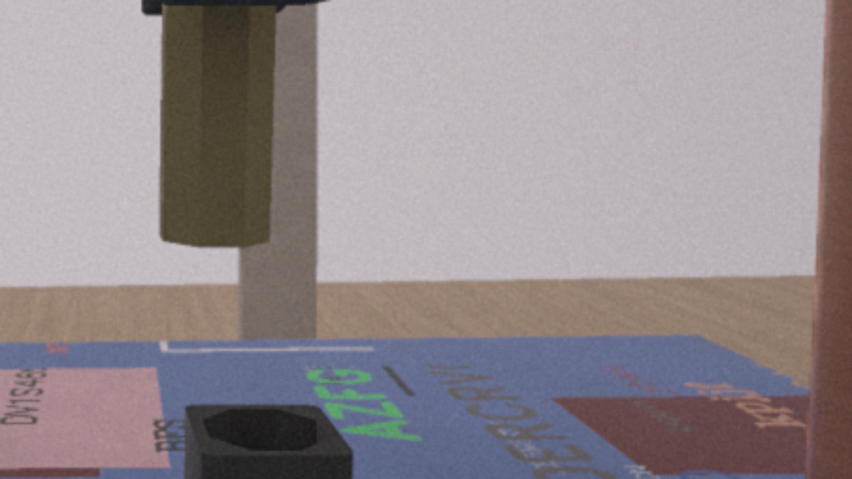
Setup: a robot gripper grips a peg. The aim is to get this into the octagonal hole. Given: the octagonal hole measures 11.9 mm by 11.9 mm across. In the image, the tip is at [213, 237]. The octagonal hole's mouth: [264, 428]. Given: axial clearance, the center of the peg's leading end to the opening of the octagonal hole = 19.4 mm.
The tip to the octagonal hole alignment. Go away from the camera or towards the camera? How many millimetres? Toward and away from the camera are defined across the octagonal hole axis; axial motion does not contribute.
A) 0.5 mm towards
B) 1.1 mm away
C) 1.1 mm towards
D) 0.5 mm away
B

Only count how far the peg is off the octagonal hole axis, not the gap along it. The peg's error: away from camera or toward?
Toward the camera.
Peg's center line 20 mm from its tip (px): [217, 32]
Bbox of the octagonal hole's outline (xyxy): [203, 408, 327, 450]
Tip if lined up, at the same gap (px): [269, 237]
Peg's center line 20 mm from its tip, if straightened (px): [217, 32]
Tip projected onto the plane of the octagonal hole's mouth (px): [209, 428]
